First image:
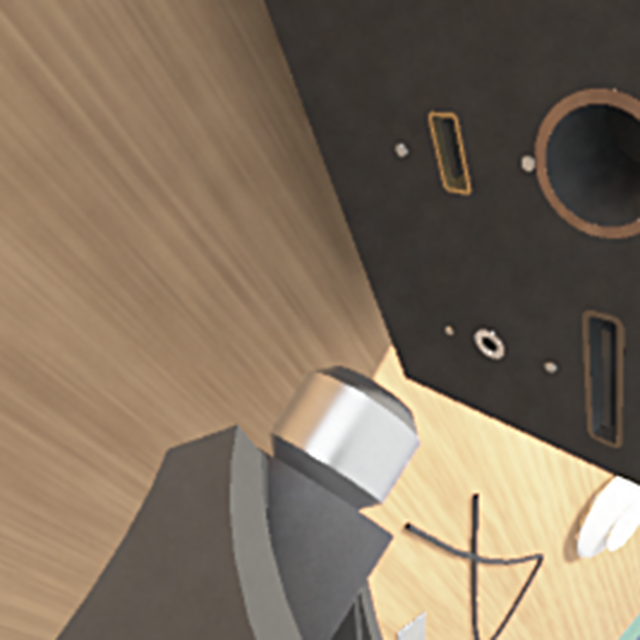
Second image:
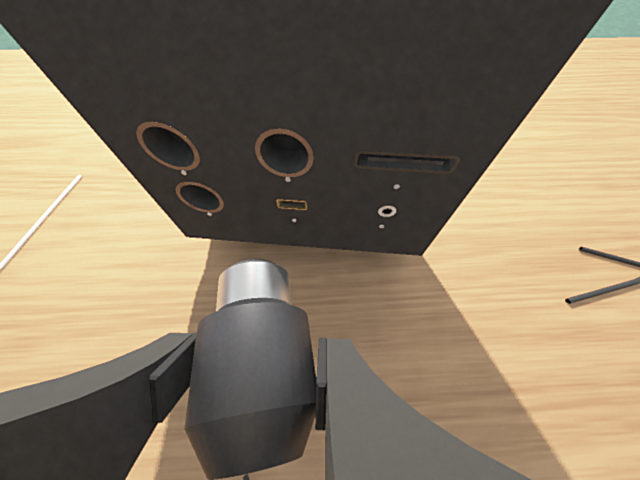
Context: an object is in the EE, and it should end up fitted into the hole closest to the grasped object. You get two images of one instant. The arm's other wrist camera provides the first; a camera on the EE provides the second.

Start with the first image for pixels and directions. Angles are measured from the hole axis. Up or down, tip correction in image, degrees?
Down 13.5°
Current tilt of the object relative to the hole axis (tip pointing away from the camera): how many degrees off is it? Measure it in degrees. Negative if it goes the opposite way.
-7.5
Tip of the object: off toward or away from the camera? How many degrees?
Toward, 7.5°
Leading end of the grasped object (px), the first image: (372, 392)
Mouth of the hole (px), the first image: (600, 169)
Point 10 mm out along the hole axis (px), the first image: (553, 215)
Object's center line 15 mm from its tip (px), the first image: (310, 492)
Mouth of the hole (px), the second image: (284, 155)
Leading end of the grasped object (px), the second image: (255, 271)
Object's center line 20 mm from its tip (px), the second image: (256, 352)
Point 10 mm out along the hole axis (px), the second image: (279, 174)
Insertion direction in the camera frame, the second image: [0.09, -0.85, 0.53]
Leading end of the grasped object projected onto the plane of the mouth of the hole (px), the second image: (284, 155)
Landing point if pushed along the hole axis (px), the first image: (600, 169)
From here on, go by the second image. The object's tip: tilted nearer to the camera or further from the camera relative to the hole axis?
Further
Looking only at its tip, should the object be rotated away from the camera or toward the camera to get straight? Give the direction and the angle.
Toward the camera, 9.1°
